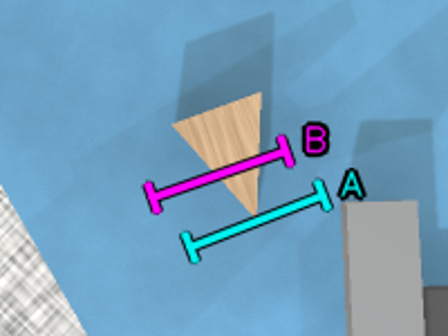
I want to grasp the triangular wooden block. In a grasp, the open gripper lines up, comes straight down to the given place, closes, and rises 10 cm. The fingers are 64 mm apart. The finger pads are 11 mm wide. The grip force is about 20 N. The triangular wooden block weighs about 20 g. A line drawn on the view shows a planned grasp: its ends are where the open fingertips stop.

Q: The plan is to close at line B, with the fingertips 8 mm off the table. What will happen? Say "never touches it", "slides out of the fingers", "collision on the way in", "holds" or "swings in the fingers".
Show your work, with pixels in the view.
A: Open fingertips: (152, 197) and (285, 151)
Way in: clear.
The fingers overlap it by 22 mm from their tips.
Width at the pads: 22 mm
Once gripped, the pads press on it about 20° from head-on.
Weight: about 20 g
Center of mass: (229, 146), 10 mm horizontally from the middle of where it's gripped
The pads can hold that.
Answer: holds
